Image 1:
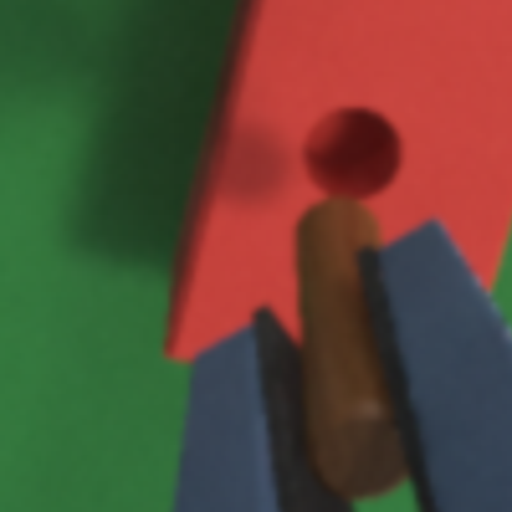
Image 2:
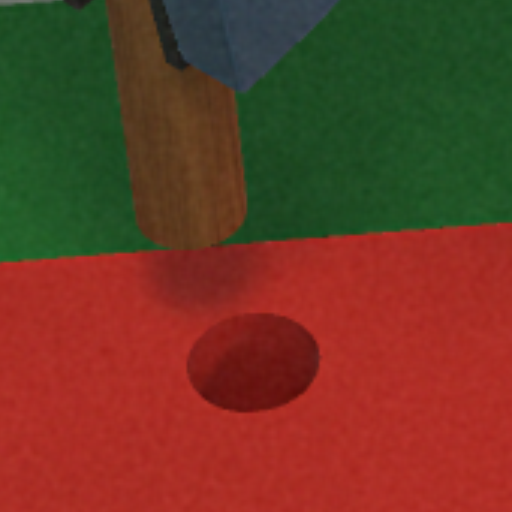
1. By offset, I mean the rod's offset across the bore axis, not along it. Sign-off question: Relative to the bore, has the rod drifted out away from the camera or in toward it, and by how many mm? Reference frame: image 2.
Out away from the camera, 1 mm
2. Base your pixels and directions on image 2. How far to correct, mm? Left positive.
-3 mm
